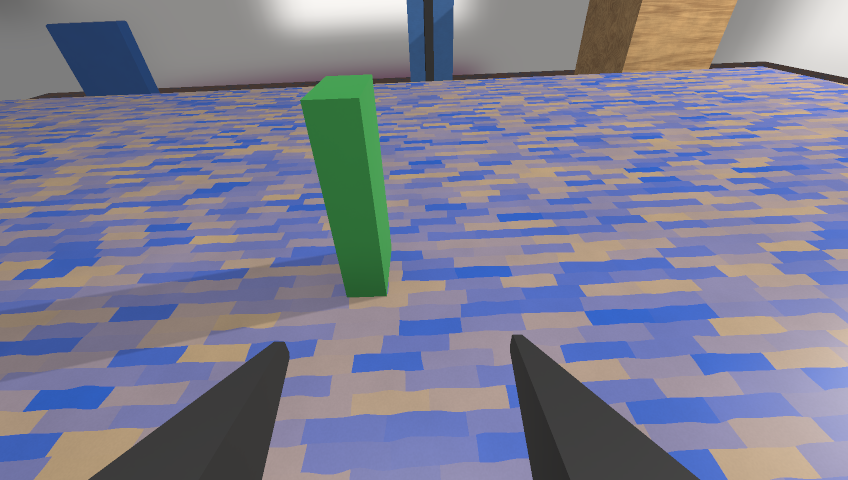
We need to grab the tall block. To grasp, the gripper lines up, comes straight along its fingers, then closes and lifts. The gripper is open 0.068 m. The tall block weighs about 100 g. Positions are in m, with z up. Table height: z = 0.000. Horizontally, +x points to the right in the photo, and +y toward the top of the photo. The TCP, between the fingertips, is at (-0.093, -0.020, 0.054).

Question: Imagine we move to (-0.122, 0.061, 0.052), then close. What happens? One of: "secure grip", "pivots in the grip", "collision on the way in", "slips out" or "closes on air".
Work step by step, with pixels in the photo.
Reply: Open fingertips: (283, 212) and (418, 207)
Their height above the table: 0.052 m
Way in: clear.
The fingers overlap it by 0.009 m from their tips.
Width at the pads: 0.022 m
Once gripped, the pads press on it head-on.
Weight: about 100 g
Center of mass: (358, 194)
The pads can hold that.
Answer: secure grip
